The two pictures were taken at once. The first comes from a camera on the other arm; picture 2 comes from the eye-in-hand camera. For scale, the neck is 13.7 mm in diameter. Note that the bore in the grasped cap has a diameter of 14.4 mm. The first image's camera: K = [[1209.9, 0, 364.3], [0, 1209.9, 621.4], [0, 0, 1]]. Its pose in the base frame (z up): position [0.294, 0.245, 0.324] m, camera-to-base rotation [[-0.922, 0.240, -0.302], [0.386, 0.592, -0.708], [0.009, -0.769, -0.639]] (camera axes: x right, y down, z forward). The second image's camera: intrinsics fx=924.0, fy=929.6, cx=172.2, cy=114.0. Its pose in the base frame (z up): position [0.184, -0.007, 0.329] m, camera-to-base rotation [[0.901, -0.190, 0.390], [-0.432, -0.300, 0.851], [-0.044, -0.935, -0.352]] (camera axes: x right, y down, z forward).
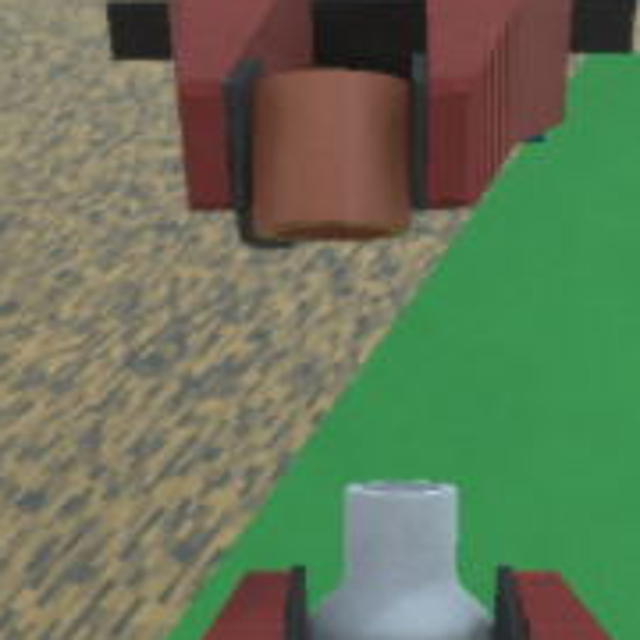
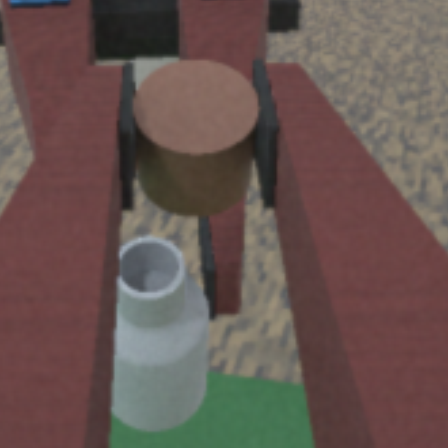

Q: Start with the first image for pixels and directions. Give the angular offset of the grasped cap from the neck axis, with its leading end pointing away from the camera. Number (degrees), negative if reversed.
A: -1.0
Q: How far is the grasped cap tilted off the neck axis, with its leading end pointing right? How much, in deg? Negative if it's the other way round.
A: +0.2
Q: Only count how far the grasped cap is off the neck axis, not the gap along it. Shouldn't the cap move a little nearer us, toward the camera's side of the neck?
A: Yes
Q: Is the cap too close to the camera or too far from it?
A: Too far
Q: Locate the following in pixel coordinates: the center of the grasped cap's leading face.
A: [332, 233]
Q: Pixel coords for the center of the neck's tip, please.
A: [400, 487]
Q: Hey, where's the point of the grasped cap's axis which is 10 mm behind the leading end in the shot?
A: [332, 144]
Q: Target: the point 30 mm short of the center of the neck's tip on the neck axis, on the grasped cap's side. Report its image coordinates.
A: [402, 229]
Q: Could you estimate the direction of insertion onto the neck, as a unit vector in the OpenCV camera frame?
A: [0.00, 0.98, 0.22]
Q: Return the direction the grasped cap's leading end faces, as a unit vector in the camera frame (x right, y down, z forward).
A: [0.00, 0.98, 0.20]
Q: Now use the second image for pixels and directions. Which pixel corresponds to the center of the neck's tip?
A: [148, 266]
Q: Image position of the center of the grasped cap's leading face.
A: [194, 170]
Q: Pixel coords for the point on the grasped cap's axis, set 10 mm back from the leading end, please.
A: [195, 130]
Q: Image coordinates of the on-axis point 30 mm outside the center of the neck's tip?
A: [143, 164]
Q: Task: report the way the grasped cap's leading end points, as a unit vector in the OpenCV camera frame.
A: [0.00, 0.66, 0.75]
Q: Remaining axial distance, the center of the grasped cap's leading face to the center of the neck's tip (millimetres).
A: 29.7 mm
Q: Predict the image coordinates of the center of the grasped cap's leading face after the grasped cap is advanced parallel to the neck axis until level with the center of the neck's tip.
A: [193, 271]
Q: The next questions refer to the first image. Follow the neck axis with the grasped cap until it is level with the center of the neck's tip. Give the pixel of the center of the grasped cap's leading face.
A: [334, 485]
